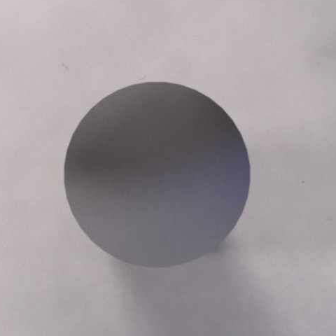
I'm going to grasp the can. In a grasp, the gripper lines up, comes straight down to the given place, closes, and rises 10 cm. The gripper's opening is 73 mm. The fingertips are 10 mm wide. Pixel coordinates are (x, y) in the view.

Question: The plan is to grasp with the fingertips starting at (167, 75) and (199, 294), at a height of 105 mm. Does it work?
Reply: Yes
